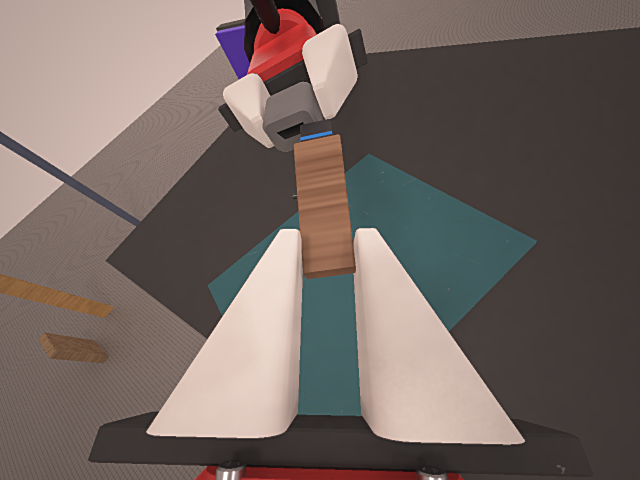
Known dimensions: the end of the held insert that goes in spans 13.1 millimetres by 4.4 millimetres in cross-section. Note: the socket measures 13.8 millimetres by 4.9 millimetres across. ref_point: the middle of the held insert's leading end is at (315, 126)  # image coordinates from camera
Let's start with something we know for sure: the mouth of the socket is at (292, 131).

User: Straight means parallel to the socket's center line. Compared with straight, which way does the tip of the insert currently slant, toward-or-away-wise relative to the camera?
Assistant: Away from the camera
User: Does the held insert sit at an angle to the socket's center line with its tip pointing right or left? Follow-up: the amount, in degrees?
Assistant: 3° left
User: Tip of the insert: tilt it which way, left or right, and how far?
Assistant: 3° to the right
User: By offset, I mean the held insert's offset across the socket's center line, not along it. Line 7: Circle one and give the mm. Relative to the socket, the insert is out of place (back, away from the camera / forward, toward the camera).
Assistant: Forward, toward the camera, 4.7 mm
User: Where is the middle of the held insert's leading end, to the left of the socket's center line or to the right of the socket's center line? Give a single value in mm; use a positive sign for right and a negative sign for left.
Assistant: 10.4
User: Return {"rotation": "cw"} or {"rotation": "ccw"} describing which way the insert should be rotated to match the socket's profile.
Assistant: {"rotation": "ccw"}
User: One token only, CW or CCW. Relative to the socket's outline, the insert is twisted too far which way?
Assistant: CW
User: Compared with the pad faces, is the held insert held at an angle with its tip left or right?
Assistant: left
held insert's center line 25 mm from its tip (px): (319, 167)
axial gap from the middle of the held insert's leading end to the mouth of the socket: 1.6 mm
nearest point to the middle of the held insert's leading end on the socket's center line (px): (292, 134)
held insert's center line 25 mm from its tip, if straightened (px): (316, 168)
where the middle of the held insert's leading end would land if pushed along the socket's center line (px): (315, 123)
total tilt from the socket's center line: 4°
